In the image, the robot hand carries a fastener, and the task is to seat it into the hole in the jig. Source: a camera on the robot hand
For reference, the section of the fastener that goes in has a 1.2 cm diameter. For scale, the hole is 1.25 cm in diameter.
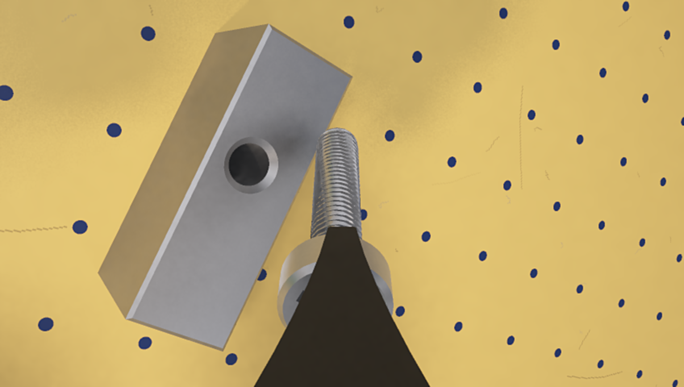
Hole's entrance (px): (251, 165)
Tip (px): (337, 145)
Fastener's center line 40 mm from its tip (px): (336, 222)
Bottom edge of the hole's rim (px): (246, 186)
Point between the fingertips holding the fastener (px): (341, 282)
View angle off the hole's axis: 21 degrees
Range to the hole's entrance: 19.6 cm
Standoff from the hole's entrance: 12.0 mm
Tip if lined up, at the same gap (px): (267, 170)
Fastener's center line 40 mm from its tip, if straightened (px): (416, 161)
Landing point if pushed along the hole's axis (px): (318, 141)
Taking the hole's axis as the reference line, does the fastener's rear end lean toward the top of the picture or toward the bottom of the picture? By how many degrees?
Down, 27 degrees
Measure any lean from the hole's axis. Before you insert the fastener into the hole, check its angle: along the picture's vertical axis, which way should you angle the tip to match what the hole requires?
Down
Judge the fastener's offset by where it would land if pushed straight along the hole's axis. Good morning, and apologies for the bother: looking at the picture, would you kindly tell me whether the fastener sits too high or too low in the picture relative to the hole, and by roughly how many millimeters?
Too high, by 11.6 mm
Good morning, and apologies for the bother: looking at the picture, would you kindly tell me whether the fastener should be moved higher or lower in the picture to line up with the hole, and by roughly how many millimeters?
Lower, by 11.6 mm
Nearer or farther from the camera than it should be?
farther
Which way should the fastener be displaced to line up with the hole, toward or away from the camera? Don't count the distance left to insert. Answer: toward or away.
toward
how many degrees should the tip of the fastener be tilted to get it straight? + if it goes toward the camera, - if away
+21°
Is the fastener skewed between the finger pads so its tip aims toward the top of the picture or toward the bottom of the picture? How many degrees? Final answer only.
0 degrees
